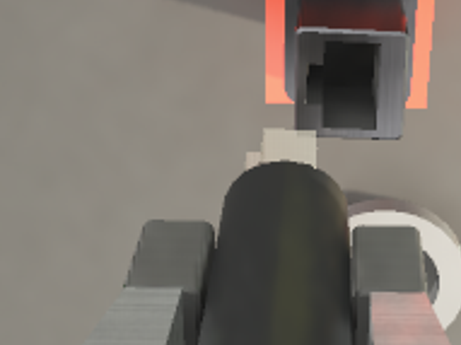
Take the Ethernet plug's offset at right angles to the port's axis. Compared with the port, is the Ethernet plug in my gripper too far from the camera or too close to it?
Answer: It's too far from the camera.
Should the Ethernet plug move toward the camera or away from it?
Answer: toward
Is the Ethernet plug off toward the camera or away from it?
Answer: away
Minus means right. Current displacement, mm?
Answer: 7.5 mm
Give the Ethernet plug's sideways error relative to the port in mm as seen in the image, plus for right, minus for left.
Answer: -7.5 mm
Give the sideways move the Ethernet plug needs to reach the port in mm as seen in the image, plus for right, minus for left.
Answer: +7.5 mm
